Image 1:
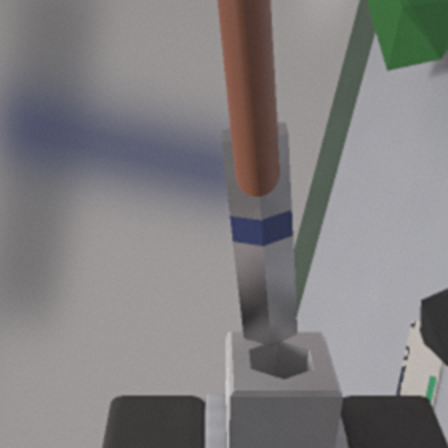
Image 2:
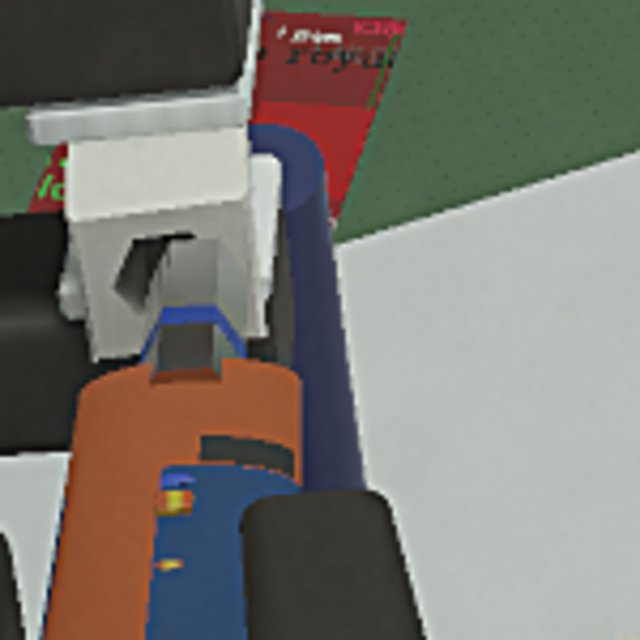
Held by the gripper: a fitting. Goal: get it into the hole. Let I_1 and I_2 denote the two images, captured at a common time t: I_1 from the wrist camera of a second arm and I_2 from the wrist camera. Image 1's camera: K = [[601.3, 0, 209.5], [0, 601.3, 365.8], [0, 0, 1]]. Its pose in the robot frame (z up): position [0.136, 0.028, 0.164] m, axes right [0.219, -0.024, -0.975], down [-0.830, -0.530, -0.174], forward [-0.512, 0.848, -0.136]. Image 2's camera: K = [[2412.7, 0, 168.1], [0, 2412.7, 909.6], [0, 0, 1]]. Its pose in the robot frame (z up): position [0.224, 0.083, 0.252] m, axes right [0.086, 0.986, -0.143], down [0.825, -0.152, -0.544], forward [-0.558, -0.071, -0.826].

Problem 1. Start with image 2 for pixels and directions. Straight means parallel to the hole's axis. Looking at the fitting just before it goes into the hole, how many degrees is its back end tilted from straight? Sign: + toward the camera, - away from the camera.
+6.9°
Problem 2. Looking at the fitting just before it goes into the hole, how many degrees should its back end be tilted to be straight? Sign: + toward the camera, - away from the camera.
-6.9°
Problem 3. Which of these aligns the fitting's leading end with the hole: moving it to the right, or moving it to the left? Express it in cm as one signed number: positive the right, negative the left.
-0.19
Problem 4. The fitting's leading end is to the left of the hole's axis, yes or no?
no
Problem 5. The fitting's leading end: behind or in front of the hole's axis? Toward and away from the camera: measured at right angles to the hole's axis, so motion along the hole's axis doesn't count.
in front
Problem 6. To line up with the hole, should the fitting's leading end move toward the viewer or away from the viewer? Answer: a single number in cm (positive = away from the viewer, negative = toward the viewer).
0.12
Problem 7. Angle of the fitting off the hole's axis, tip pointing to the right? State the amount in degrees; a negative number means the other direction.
3.1
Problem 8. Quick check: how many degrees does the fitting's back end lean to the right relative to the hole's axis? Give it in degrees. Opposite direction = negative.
-3.1
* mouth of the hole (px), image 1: (280, 359)
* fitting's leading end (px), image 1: (269, 329)
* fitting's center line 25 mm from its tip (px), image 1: (247, 47)
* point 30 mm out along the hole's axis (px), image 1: (308, 0)
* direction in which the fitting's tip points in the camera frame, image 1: [0.12, 0.80, 0.59]
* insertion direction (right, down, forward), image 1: [0.00, 0.83, 0.56]
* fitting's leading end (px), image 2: (199, 279)
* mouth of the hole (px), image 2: (168, 279)
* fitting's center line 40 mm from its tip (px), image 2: (172, 605)
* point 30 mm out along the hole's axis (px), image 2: (178, 562)
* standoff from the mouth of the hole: 0.22 cm
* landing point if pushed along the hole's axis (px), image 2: (198, 261)
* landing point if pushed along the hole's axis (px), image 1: (268, 348)
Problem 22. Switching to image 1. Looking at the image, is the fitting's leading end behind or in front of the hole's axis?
behind
